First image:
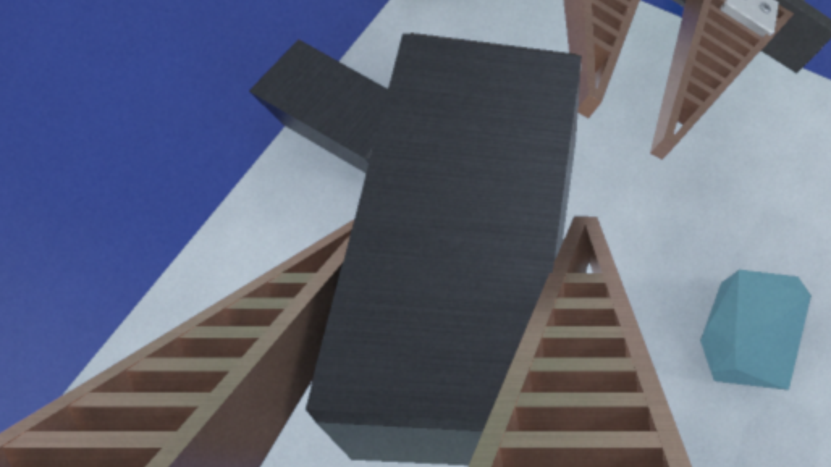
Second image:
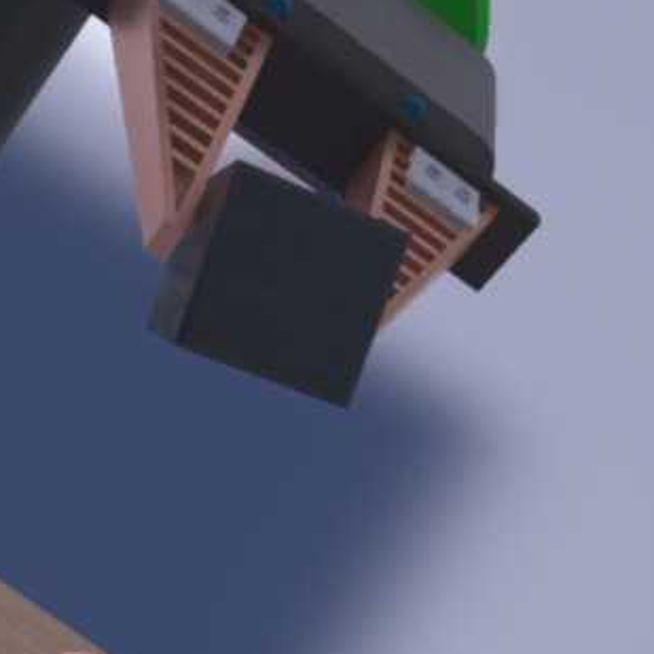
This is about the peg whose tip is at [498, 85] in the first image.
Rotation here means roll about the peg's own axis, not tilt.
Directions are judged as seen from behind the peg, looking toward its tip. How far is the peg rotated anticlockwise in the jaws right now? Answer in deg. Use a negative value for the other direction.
-12
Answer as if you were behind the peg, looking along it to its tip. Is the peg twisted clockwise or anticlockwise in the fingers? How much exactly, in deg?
12° clockwise
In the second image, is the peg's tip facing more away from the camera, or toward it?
toward
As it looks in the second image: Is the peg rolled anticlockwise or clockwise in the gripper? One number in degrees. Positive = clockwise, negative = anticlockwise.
-12
